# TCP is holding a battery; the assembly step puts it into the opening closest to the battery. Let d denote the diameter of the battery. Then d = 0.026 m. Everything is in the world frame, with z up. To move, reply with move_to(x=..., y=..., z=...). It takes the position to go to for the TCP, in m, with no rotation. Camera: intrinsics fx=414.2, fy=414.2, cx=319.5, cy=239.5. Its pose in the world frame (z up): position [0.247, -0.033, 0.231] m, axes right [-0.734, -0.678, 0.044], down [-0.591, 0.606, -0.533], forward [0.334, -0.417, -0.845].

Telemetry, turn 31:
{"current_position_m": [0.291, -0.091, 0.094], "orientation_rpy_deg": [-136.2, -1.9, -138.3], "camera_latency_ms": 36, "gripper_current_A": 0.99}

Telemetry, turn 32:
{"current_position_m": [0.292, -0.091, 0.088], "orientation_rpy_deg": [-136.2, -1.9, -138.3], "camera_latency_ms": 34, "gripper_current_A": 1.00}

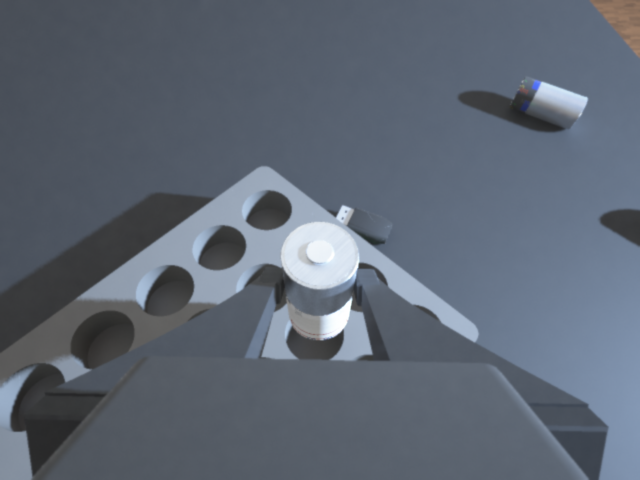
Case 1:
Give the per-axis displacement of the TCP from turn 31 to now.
[0.001, 0.000, -0.006]

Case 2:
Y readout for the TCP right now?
-0.091 m
